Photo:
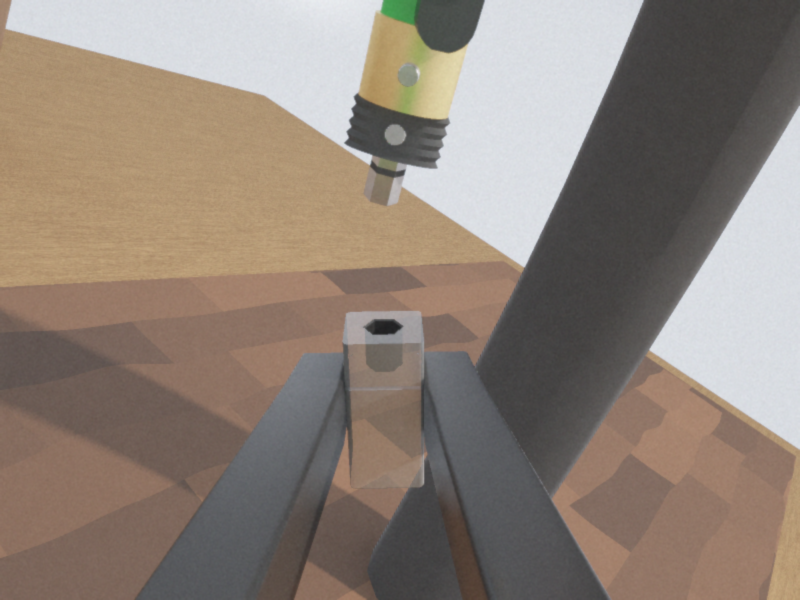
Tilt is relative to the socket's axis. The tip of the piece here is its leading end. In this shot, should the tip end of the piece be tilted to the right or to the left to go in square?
It should be tilted to the right.

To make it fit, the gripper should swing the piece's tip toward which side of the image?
Right

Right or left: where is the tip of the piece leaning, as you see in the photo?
left

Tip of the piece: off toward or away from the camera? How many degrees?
Away, 6°

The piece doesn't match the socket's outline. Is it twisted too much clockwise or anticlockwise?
clockwise

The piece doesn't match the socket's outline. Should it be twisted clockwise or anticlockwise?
anticlockwise
